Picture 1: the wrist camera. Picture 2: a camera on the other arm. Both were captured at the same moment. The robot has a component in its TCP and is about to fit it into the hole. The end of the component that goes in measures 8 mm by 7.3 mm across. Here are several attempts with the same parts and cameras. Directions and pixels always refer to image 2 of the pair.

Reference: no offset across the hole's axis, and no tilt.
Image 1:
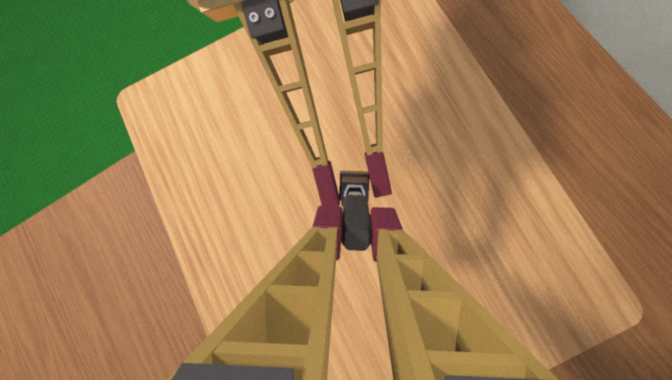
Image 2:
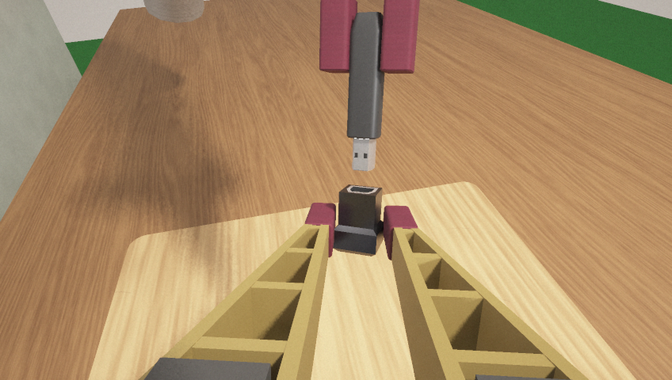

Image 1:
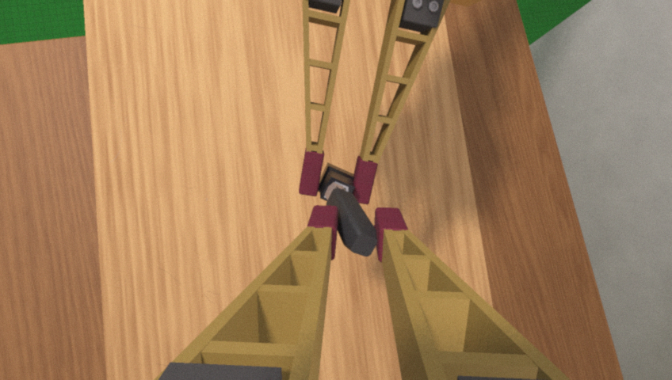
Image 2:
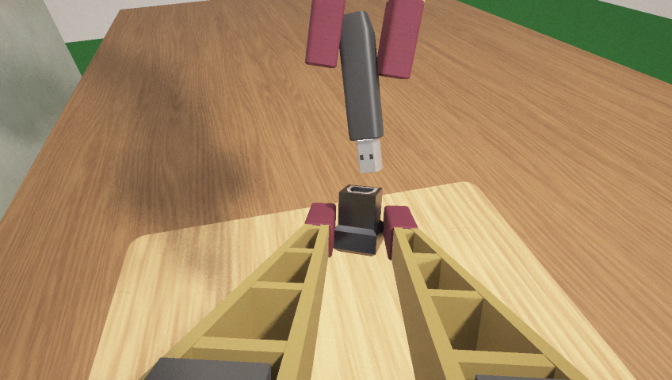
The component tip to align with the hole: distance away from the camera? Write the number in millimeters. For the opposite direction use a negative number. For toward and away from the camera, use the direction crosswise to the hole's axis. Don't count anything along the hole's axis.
3
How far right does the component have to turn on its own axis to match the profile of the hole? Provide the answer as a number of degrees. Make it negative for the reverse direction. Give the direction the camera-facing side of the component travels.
-0.1
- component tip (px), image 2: (370, 171)
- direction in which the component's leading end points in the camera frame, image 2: [0.12, 0.97, 0.20]

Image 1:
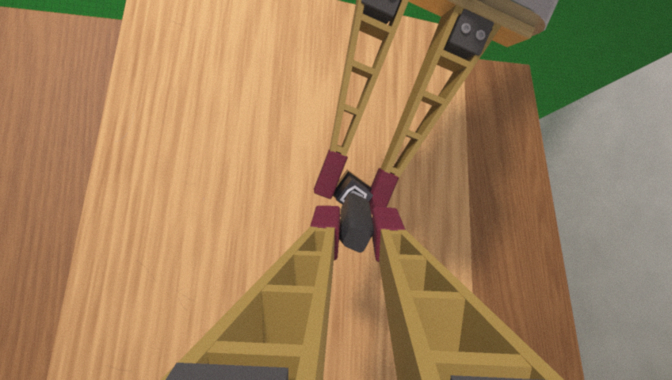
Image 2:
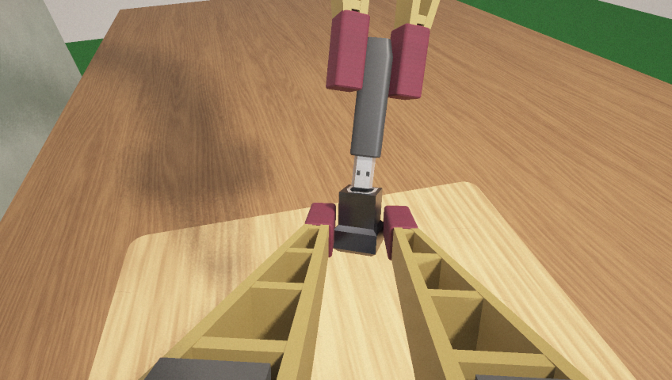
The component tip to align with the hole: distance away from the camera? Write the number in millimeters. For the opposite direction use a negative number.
0
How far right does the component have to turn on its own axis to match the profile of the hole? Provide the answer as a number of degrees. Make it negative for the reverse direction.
-11.8
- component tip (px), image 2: (361, 187)
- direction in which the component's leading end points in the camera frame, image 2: [-0.10, 0.98, 0.16]
